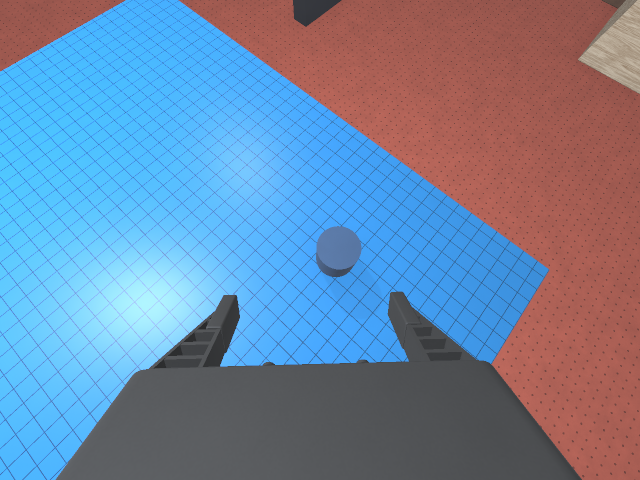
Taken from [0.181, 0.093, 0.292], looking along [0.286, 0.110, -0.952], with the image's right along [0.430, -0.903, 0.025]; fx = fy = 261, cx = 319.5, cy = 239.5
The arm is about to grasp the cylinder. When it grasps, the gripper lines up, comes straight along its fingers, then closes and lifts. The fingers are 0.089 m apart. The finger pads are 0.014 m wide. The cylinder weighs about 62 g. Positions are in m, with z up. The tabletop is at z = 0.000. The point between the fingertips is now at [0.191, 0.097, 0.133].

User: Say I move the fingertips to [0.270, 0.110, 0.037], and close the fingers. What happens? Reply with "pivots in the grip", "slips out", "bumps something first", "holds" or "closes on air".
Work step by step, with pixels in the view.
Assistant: Open fingertips: [293, 235] and [378, 234]
Their height above the table: 0.037 m
Way in: clear.
The fingers overlap it by 0.016 m from their tips.
Width at the pads: 0.044 m
Once gripped, the pads press on it head-on.
Weight: about 62 g
Center of mass: [337, 253]
The pads can hold that.
Answer: holds
